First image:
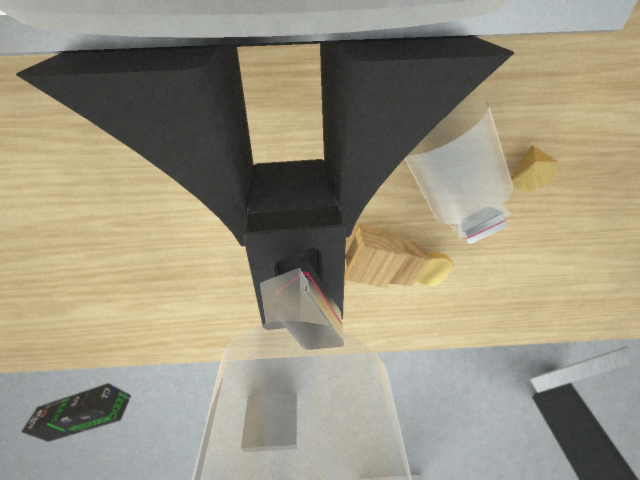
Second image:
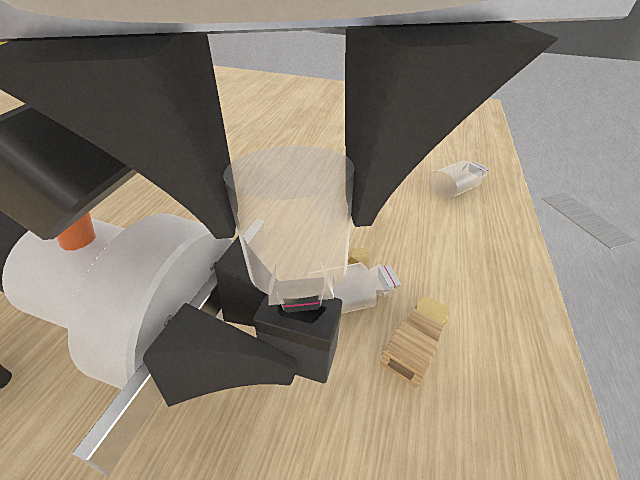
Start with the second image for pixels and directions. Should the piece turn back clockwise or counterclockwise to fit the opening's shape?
clockwise

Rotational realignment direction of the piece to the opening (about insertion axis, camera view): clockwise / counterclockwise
clockwise

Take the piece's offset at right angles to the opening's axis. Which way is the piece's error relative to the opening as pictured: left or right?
Right

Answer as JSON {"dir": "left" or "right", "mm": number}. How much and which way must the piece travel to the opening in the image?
{"dir": "left", "mm": 1}

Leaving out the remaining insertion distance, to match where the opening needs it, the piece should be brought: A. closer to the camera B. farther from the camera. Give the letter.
A

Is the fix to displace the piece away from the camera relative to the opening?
No

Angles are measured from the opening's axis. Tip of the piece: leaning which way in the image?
Right

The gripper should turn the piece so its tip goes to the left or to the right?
So the tip goes to the left.

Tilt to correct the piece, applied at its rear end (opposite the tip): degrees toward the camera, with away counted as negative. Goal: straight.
-4°

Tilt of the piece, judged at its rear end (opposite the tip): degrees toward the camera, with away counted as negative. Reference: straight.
4°
